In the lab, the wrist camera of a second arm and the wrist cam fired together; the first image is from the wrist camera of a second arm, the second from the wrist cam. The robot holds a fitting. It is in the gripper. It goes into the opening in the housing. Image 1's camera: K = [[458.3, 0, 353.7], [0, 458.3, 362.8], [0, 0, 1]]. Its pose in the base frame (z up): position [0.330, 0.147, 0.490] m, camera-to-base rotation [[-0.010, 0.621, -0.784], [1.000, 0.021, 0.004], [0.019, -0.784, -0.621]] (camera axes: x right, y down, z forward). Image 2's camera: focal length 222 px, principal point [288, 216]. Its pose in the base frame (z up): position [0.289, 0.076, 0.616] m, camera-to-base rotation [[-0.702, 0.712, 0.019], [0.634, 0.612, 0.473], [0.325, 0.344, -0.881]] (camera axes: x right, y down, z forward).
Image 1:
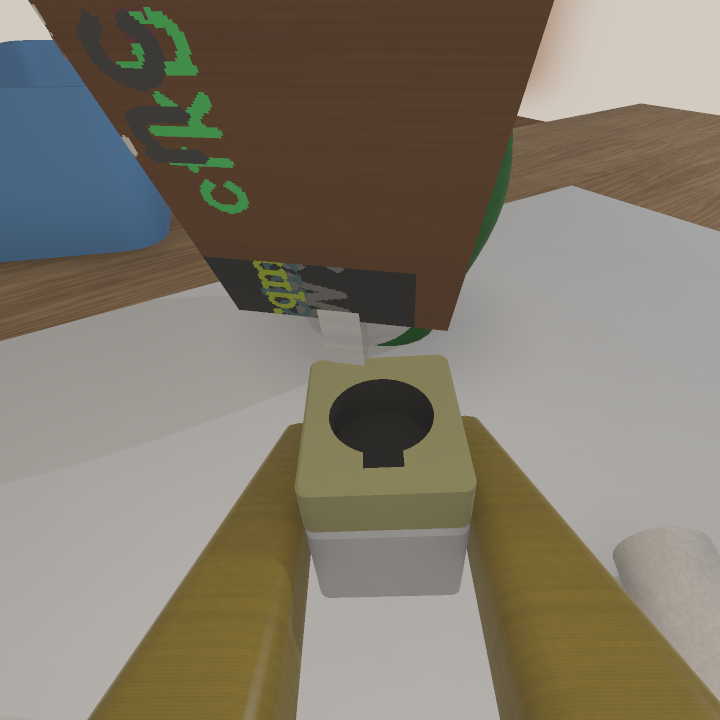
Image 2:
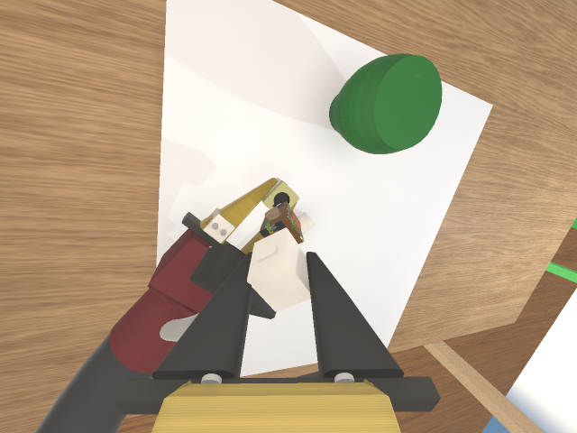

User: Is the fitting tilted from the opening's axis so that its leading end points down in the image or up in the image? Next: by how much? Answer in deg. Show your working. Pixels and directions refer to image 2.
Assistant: Leading end at [282, 210]
50 mm back along its center line: [281, 253]
If it were straight, that would be at [304, 235]
The difference has a component of 18.2 px down in the image
At about 1.7 px/mm, that's 18.2 / 1.7 = 10.7 mm
Its tail end leans asin(10.7 / 50) = 12° that way, so its leading end points up in the image
Answer: up, 12 degrees

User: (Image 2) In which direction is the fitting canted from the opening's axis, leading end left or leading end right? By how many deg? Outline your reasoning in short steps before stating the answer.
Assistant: Leading end at [282, 210]
50 mm back along its center line: [281, 253]
If it were straight, that would be at [304, 235]
The difference has a component of 21.6 px left
At about 1.79 px/mm, that's 21.6 / 1.79 = 12.1 mm
Its tail end leans asin(12.1 / 50) = 14° that way, so its leading end points right
Answer: right, 14 degrees

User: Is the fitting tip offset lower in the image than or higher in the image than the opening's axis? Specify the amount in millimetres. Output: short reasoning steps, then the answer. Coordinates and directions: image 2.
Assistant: Leading end at [282, 210], opening at [281, 200]
Gap along the axis ≈ 20.6 mm
Pushed straight in, it lands at [276, 203]
Its miss has a component of 2.9 px down in the image
Scale that way ≈ 1.18 px/mm
Offset = 2.9 / 1.18 = 2.5 mm
Answer: lower, 2.5 mm

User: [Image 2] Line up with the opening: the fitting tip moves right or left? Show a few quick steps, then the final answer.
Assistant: Leading end at [282, 210], opening at [281, 200]
Gap along the axis ≈ 20.6 mm
Pushed straight in, it lands at [276, 203]
Its miss has a component of 5.0 px left
Scale that way ≈ 1.18 px/mm
Offset = 5.0 / 1.18 = 4.2 mm
Answer: right

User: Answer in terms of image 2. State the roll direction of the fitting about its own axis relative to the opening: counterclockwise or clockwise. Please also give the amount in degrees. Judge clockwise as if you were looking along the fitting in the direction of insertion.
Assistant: clockwise, 12 degrees

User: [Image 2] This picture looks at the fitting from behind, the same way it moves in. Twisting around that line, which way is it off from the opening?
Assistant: Clockwise.
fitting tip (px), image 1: [363, 296]
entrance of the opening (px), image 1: [381, 413]
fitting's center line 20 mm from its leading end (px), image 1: [341, 74]
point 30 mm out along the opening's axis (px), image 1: [369, 179]
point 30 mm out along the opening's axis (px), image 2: [291, 210]
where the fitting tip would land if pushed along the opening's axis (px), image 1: [373, 441]
